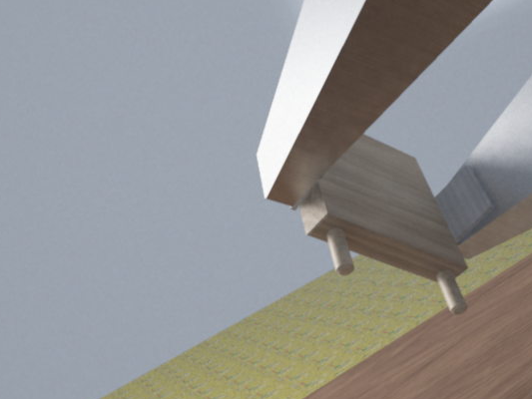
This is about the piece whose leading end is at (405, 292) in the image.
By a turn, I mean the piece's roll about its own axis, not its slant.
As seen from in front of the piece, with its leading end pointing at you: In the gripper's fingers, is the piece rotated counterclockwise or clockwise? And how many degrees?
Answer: Clockwise, 5°
